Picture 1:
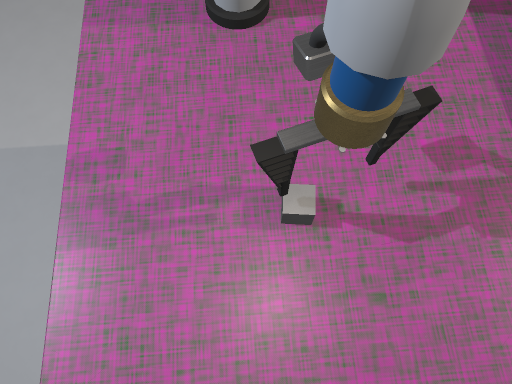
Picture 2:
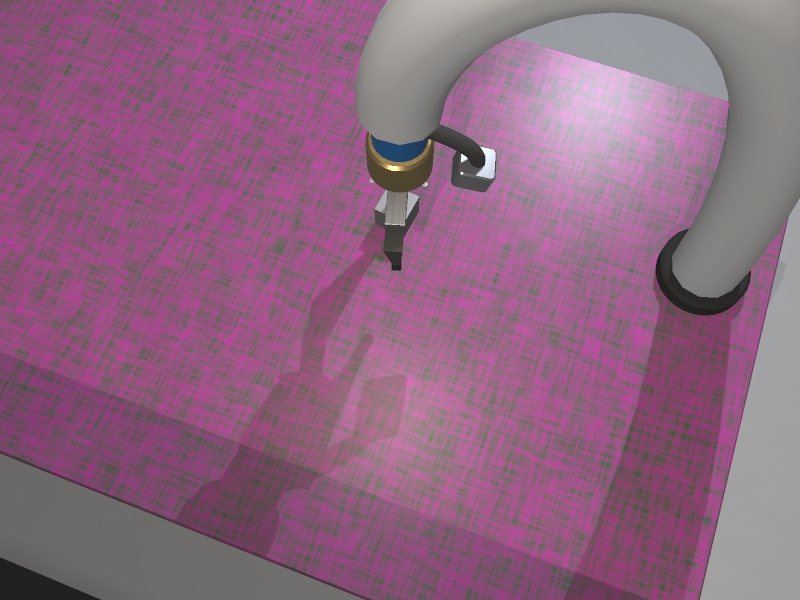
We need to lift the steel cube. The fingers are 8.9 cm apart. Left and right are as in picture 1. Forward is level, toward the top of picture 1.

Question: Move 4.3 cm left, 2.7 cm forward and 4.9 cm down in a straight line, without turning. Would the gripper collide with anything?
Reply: No.
